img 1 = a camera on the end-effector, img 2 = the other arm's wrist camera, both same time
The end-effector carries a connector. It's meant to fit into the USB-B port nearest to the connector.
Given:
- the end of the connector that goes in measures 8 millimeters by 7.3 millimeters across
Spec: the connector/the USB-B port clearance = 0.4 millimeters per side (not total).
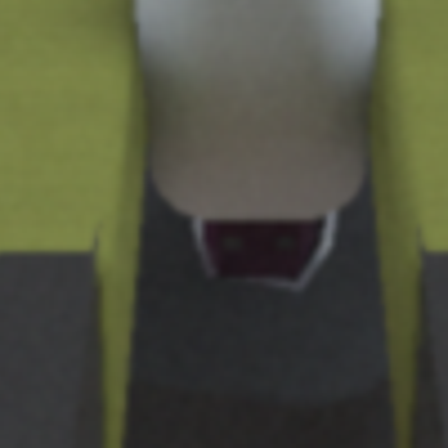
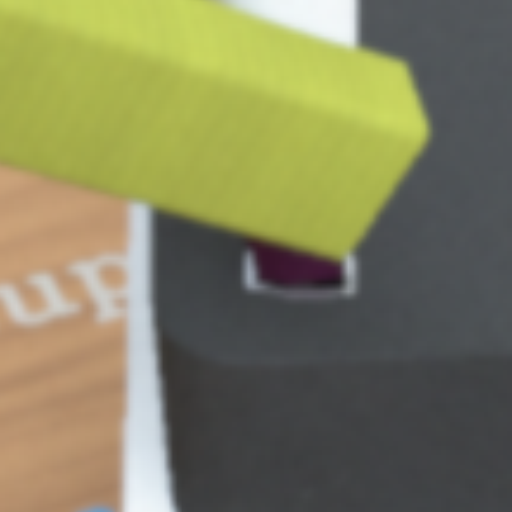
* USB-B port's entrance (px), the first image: [264, 225]
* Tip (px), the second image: [291, 254]
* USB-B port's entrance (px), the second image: [299, 257]
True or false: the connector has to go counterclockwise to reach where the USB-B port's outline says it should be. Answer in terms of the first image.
False.
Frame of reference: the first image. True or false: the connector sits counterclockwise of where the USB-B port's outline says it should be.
True.
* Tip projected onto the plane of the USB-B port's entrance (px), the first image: [258, 232]
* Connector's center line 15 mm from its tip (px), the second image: [285, 120]
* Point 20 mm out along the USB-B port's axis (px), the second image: [290, 76]
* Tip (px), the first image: [258, 231]
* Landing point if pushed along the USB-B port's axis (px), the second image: [291, 255]
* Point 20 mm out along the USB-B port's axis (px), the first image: [264, 83]
